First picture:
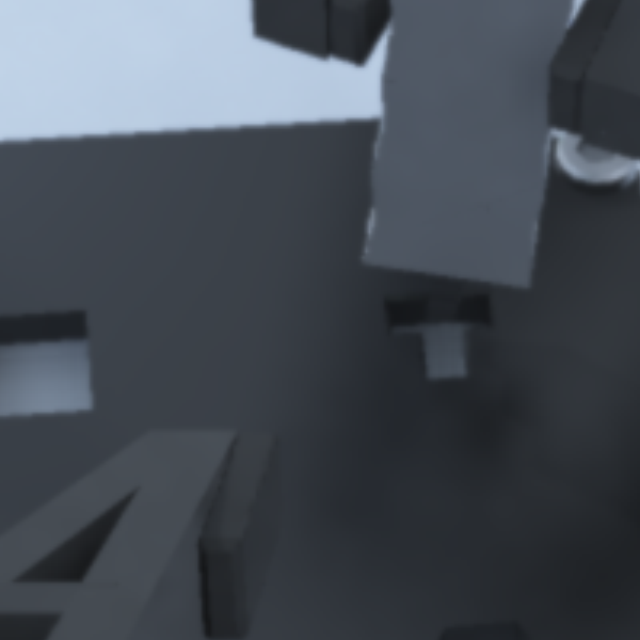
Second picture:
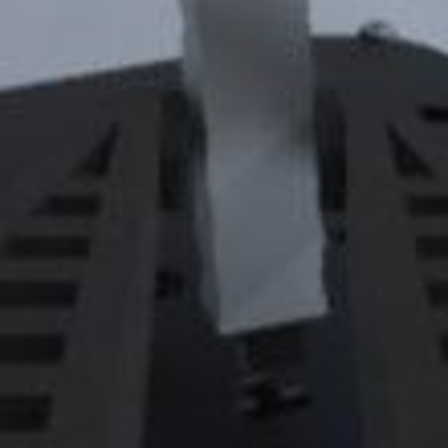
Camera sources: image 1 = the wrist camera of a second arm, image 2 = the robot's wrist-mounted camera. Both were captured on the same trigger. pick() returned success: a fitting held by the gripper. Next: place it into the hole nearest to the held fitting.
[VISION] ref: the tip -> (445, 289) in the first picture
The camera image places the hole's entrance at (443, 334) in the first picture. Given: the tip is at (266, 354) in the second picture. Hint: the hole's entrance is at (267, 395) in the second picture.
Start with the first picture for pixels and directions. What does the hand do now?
Tilt the fitting's back end 4° left, pivoting on its tip. Roll it 12° counterclockwise, as seen from its back end. Then slide it straight in.
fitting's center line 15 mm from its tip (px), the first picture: (466, 127)
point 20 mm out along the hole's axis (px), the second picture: (269, 205)
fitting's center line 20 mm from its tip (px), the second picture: (253, 165)
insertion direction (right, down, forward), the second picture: [-0.01, 0.92, 0.40]
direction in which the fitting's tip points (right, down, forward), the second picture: [0.06, 0.90, 0.43]
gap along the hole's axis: 4.5 mm
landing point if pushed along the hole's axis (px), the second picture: (266, 395)
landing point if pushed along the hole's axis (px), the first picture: (445, 333)
